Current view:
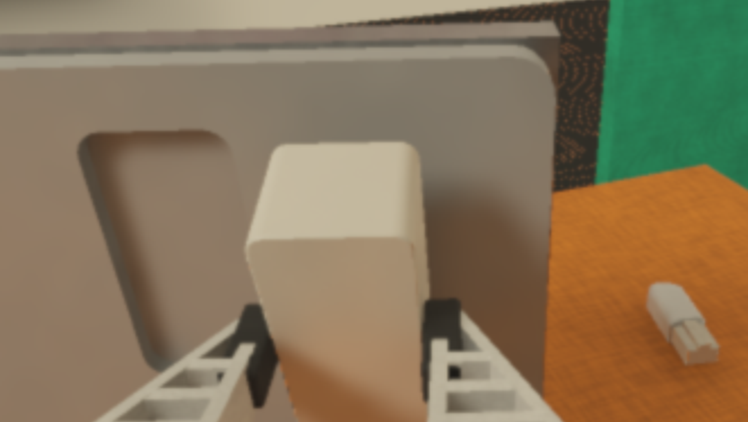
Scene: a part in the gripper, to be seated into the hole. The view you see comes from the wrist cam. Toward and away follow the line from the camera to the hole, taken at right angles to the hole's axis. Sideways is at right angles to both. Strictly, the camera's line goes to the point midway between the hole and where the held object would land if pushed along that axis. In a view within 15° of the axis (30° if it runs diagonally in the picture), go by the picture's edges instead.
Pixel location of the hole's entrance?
[184, 265]

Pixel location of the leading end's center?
[362, 260]

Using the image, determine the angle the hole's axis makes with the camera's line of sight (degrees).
36°

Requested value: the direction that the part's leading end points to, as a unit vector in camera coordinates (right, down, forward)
[-0.02, -0.71, 0.70]

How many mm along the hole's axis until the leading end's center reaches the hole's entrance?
7.9 mm

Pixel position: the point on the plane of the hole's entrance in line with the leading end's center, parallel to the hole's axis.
[366, 238]

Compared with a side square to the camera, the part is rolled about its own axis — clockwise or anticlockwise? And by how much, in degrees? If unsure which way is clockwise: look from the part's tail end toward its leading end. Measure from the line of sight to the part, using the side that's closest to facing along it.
Anticlockwise, 12°

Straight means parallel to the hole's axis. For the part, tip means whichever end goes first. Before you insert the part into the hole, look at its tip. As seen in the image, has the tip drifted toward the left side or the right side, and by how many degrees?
The left side, 5 degrees

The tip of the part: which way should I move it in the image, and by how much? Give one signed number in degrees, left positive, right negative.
-5°

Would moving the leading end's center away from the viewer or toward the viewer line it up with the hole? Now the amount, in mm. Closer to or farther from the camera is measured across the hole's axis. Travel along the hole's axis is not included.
Away, 19.6 mm

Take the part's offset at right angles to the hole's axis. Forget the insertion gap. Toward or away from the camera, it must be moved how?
Away from the camera

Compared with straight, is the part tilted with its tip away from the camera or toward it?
It's tilted with its tip toward the camera.

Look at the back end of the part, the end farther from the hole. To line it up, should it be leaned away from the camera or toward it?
Toward it
